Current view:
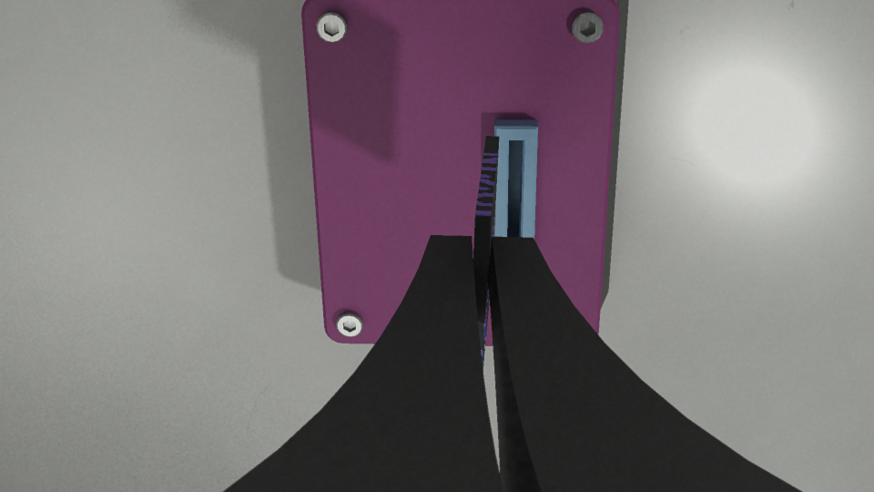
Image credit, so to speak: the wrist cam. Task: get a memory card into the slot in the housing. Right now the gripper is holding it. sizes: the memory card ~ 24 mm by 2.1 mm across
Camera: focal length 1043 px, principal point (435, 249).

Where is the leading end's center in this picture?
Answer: (489, 205)

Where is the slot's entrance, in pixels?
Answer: (514, 203)

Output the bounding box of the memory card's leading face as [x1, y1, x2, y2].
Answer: [479, 135, 499, 272]

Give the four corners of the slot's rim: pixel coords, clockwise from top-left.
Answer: (508, 140), (523, 140), (519, 263), (506, 263)

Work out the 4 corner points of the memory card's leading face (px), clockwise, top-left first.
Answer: (486, 135), (499, 136), (492, 272), (479, 271)

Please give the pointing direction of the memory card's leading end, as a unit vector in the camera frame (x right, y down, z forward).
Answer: [0.09, -0.42, 0.90]

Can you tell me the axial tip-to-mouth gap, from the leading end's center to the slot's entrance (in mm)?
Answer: 19

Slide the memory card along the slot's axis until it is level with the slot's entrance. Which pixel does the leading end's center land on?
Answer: (490, 161)

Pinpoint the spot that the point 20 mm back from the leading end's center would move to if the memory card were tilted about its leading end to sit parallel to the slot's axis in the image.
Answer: (487, 262)

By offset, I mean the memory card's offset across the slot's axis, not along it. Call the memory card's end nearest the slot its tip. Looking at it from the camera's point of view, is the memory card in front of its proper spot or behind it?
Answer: front

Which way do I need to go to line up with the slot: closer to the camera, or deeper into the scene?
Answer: Deeper into the scene.

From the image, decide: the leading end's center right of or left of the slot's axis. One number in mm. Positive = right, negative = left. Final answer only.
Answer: -4

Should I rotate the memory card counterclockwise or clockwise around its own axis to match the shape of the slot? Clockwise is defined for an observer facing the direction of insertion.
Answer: Counterclockwise

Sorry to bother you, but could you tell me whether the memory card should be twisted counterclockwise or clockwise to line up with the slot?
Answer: Counterclockwise

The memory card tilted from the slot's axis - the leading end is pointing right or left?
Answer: Right

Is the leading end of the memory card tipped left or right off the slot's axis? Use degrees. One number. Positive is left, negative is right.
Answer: -1.7

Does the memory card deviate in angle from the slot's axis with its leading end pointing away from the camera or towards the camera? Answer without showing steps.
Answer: Away

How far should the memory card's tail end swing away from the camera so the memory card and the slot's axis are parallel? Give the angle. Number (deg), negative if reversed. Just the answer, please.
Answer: 2.0
